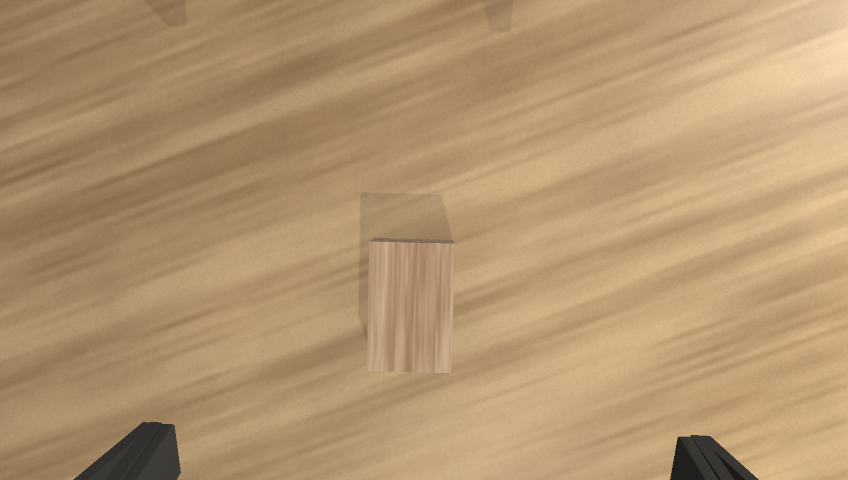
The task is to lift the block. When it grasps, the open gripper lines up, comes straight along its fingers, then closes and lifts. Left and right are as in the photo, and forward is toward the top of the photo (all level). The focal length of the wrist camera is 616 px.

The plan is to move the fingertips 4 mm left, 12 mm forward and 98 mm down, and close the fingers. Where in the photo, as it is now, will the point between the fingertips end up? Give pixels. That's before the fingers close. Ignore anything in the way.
[413, 293]

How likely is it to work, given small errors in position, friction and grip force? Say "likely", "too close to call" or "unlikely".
likely

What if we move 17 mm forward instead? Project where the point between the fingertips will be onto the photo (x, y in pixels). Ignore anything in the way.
[425, 355]

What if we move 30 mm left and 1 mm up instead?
[242, 456]
